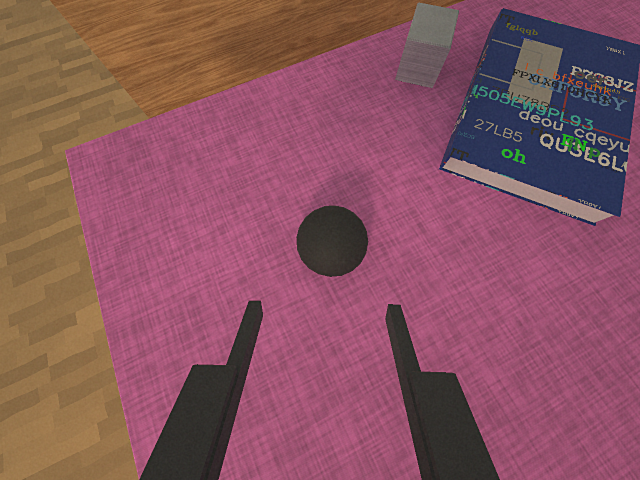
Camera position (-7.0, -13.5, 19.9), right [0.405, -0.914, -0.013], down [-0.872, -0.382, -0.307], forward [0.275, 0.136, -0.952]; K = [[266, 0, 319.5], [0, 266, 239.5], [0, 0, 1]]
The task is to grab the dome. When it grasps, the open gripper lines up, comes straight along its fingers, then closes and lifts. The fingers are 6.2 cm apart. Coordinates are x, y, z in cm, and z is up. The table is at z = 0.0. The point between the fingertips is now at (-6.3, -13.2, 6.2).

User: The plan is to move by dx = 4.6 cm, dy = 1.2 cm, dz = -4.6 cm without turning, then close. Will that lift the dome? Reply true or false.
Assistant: false

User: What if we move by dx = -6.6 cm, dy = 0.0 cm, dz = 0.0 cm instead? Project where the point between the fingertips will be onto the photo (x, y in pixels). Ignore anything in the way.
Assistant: (262, 453)

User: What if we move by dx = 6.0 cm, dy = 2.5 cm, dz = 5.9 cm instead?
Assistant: (327, 114)

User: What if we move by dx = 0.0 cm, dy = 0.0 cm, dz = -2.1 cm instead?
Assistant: (324, 311)

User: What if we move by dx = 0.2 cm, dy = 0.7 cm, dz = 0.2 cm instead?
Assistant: (312, 300)

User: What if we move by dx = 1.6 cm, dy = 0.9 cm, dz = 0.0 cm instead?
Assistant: (320, 272)

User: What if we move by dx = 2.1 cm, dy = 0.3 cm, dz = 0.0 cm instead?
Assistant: (335, 269)

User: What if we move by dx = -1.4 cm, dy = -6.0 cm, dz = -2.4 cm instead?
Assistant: (416, 383)

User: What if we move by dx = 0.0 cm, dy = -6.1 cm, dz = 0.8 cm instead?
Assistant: (452, 367)
